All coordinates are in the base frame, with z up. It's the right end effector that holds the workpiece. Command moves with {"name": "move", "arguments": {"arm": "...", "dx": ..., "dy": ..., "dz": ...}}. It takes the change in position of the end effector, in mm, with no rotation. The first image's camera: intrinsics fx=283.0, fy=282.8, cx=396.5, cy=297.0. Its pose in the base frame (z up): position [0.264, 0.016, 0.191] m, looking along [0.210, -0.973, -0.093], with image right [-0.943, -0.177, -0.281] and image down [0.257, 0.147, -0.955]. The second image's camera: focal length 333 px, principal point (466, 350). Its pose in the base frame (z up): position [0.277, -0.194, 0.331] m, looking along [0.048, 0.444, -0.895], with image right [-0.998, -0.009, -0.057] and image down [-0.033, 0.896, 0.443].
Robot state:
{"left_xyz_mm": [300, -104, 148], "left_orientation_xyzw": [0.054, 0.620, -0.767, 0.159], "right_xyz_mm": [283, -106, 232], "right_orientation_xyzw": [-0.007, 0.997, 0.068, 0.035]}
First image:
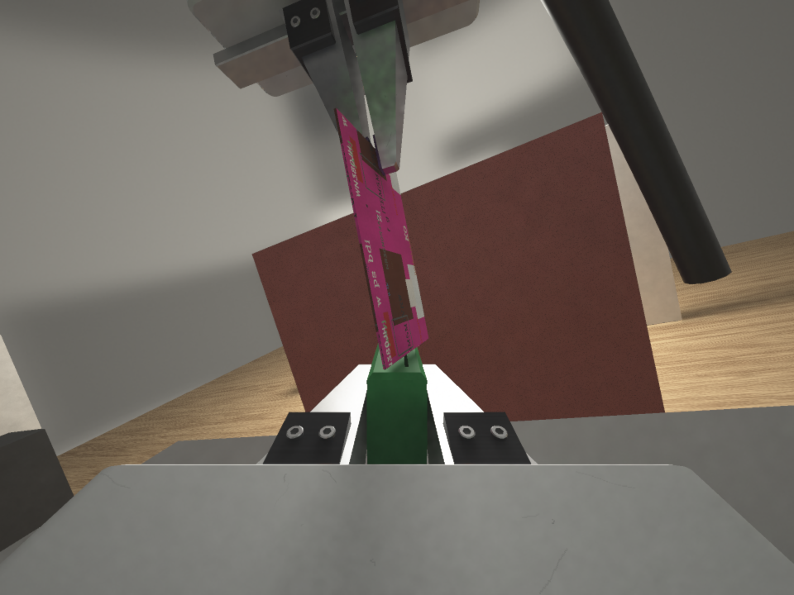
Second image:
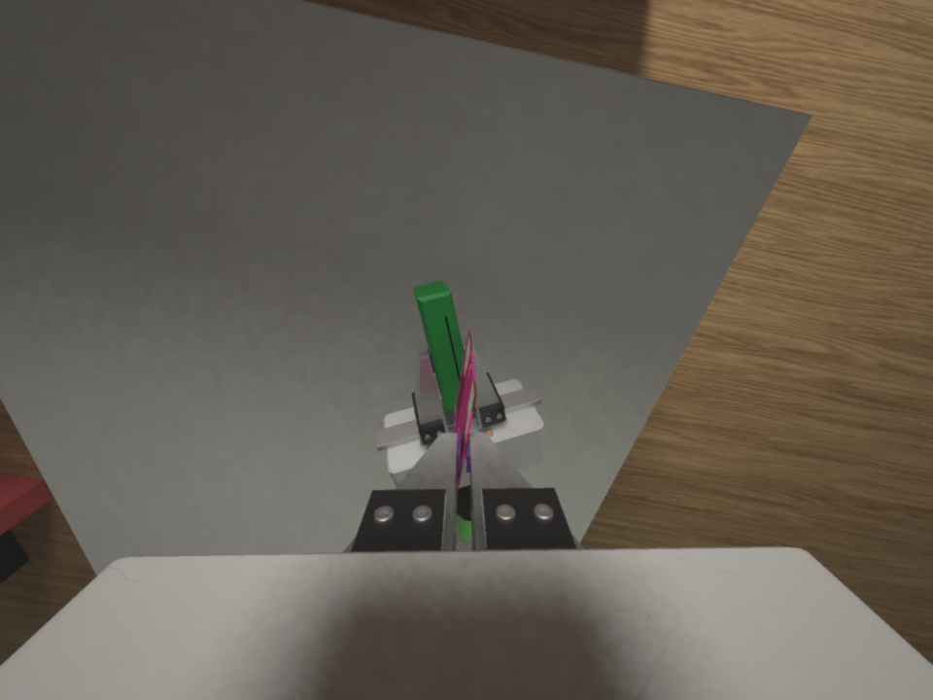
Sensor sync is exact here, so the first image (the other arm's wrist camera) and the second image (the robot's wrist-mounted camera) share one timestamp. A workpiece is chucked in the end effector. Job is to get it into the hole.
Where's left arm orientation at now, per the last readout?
[0.054, 0.620, -0.767, 0.159]
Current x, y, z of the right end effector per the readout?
[283, -106, 232]
